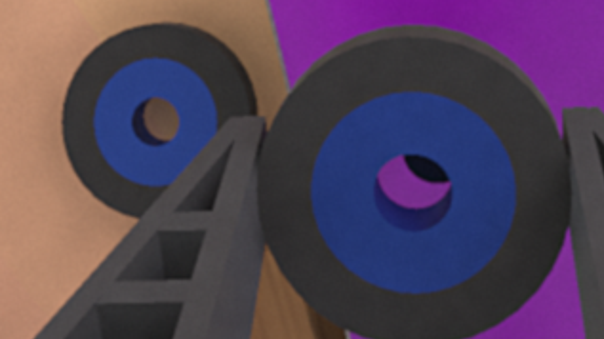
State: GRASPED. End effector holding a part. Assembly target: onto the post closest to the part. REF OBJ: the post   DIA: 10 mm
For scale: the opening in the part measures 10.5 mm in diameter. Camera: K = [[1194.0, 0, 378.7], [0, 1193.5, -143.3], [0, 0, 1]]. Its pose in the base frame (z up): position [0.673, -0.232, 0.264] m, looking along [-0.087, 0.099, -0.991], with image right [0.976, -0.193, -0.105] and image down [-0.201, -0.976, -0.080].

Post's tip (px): (437, 151)
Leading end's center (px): (415, 171)
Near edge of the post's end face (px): (438, 118)
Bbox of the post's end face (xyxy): [402, 118, 472, 184]
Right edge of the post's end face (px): (472, 152)
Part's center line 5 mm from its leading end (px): (414, 182)
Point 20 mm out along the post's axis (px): (436, 218)
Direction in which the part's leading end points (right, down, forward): [0.06, -0.05, 1.00]
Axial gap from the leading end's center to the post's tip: 2.9 mm
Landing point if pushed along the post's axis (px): (415, 162)
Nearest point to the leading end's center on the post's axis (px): (437, 159)
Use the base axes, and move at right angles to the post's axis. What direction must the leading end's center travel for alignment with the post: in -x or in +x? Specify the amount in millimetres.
3.4 mm +x
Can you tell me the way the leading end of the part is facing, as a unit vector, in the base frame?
[-0.02, 0.14, -0.99]
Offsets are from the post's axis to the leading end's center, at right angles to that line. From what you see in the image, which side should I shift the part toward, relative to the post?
The right
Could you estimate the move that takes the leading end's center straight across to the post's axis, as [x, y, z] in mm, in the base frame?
[3.4, 1.0, 0.3]
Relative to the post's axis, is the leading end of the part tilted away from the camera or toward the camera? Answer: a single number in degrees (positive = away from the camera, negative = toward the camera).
7
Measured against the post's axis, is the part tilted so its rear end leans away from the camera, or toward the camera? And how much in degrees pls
7° toward
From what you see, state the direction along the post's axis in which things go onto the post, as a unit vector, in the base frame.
[0.00, 0.26, -0.97]
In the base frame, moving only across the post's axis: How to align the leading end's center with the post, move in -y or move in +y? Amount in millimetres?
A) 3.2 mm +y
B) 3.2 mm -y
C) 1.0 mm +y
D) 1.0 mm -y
C
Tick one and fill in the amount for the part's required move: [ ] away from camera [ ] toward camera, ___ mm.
Toward camera, 1.8 mm
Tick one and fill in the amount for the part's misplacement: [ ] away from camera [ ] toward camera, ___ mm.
Away from camera, 1.8 mm
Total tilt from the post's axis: 7°
